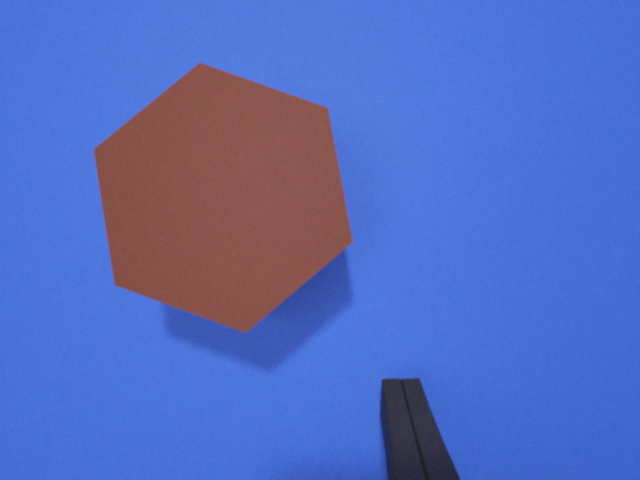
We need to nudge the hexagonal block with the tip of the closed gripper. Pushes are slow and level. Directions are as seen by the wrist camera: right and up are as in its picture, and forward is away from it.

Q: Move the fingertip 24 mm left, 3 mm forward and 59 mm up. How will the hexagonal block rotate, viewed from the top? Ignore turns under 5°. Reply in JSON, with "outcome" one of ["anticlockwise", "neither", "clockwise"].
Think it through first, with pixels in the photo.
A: The push goes from (399, 395) to (313, 190).
In the photo, it goes mostly up.
The center of mass is at (235, 205). Projected to the push's height, it's at (240, 209).
The push's line passes right of the center of mass.
Pushing up, right of the center of mass, turns it counterclockwise.
Answer: {"outcome": "anticlockwise"}
